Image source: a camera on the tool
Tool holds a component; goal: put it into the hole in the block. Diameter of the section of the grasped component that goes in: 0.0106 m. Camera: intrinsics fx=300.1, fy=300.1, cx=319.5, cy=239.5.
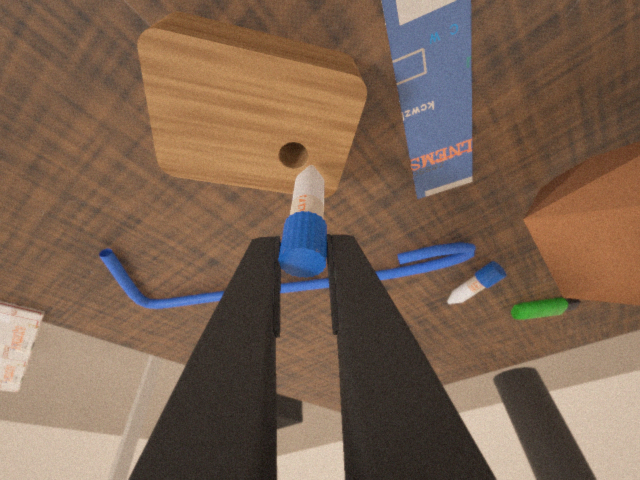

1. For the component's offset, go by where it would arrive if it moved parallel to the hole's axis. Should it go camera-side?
Yes.

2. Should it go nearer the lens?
Yes

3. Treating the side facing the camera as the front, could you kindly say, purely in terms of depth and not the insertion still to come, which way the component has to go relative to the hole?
Toward the front

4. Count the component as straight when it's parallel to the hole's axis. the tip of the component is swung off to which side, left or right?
right

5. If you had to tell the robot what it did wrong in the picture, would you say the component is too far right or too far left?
I'd say it's too far right.
